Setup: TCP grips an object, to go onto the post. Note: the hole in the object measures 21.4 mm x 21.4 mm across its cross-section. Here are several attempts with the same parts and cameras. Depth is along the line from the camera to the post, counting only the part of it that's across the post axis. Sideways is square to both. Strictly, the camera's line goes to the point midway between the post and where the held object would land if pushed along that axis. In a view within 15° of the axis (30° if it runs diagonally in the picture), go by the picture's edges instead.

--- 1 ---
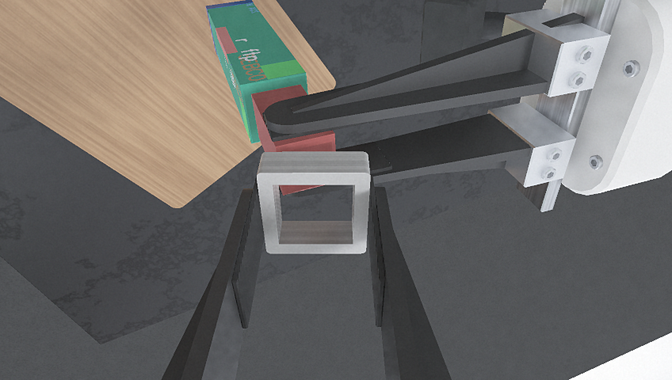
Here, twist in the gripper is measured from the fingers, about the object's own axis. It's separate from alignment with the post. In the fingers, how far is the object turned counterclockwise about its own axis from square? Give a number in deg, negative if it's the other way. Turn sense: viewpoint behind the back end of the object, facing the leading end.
-1

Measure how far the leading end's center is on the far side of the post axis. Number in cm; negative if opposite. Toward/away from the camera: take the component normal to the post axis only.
0.56

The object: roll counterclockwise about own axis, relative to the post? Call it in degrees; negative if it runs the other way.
-3

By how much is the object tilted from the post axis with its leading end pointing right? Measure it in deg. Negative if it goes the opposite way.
18
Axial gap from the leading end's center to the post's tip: 0.49 cm

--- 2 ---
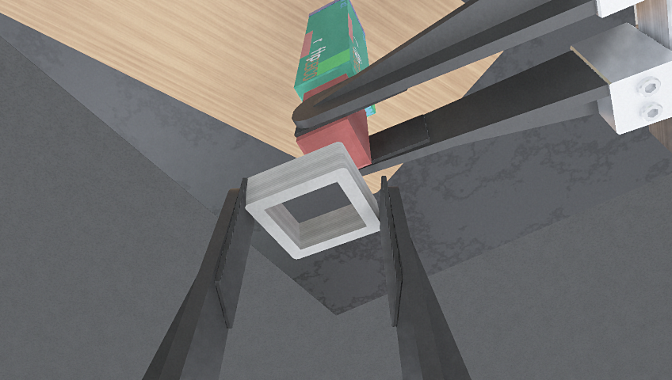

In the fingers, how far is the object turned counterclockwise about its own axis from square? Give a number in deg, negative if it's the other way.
23

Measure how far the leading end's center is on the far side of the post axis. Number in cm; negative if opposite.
0.49

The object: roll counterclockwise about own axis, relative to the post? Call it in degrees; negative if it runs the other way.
-2

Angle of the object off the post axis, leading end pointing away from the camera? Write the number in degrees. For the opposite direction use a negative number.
-11

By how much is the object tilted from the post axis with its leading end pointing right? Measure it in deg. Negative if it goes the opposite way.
-7
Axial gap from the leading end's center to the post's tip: 1.27 cm

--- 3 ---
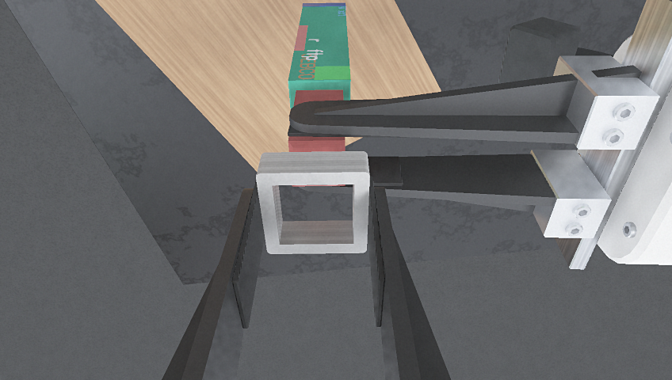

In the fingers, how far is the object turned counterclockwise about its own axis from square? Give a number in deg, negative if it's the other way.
0

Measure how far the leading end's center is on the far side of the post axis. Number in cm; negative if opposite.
0.00

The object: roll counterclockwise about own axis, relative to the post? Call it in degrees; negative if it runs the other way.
0

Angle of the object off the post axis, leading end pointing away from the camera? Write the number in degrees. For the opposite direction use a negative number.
0

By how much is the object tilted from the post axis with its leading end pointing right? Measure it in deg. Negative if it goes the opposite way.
0
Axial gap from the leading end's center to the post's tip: 1.36 cm

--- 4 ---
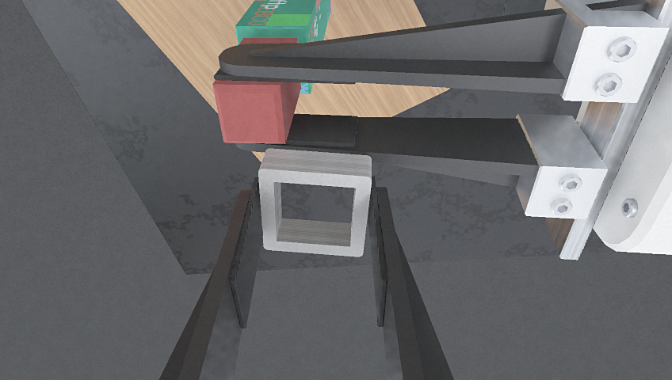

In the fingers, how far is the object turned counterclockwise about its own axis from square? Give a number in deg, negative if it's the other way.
-3

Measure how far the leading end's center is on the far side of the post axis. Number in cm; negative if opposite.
1.72

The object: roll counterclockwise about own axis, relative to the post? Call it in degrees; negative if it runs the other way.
-3

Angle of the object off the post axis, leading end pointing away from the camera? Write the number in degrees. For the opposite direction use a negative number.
0

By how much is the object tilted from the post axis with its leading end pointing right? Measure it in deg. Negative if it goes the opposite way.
0
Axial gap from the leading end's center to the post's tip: 0.18 cm

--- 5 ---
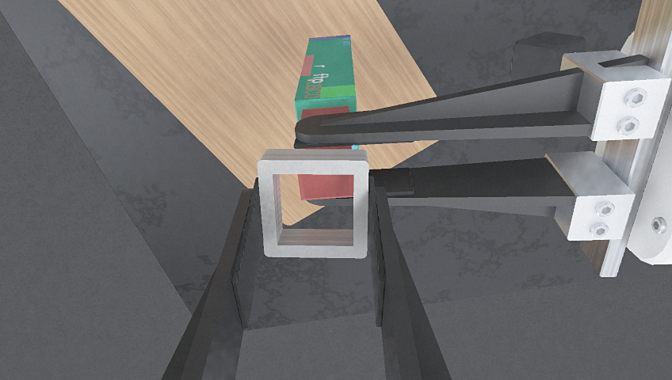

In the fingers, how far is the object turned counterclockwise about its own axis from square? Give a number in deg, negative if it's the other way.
0

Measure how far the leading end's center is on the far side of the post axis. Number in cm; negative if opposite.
0.06

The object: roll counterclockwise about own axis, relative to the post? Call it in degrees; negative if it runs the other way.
-4

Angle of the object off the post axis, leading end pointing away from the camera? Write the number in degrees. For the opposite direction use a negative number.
9

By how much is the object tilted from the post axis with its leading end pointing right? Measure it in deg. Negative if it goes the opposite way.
3
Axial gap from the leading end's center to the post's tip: 1.03 cm

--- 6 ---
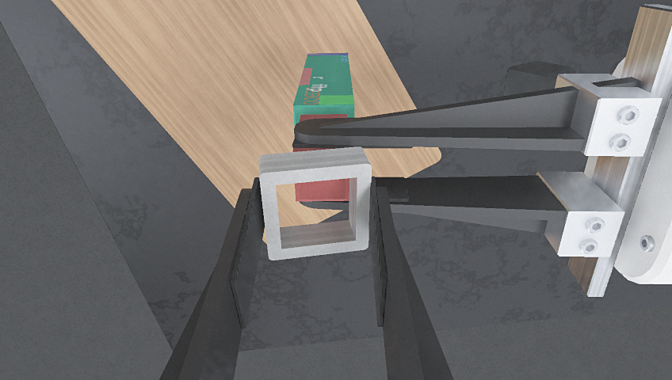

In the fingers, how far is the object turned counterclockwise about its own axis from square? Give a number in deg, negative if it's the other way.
0

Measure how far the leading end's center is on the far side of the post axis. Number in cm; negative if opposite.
0.05

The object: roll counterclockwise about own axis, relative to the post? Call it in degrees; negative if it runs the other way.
0

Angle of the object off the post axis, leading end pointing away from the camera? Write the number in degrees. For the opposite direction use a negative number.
-4

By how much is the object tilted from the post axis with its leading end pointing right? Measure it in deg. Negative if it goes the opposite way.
-10
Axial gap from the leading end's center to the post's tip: 0.97 cm

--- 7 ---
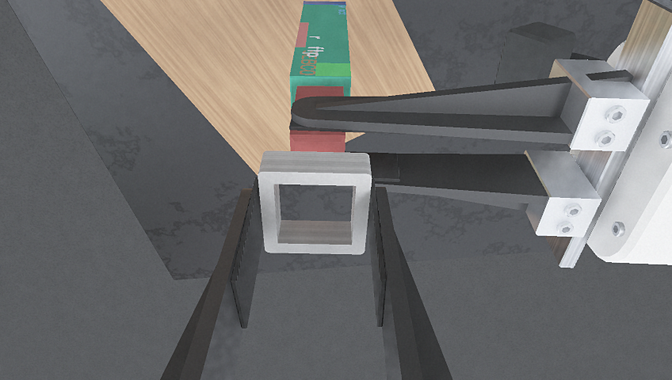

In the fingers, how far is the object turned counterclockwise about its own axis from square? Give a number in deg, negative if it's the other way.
-2

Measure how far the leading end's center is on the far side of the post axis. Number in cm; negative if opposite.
0.00

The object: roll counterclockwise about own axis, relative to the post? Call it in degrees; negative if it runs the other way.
-1

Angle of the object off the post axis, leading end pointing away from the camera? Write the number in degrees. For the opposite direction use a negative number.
0

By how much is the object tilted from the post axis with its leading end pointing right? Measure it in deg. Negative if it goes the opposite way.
0
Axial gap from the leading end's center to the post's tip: 1.71 cm

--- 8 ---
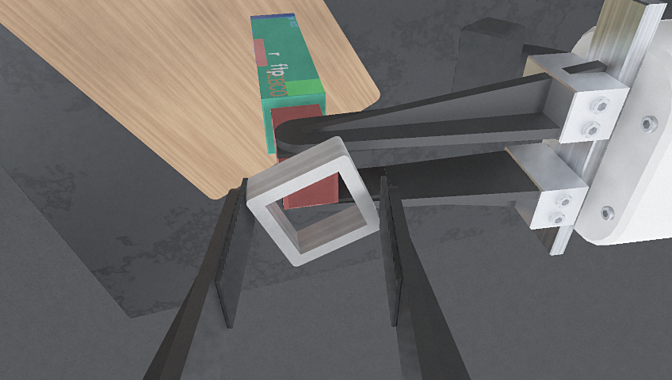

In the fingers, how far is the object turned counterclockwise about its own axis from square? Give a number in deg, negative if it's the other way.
23

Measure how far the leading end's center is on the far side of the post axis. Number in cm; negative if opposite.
-0.19

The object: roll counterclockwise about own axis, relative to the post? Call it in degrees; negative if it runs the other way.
23

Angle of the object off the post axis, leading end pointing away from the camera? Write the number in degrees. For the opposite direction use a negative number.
0

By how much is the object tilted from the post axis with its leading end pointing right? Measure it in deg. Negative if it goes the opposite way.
0
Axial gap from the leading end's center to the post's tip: 0.59 cm
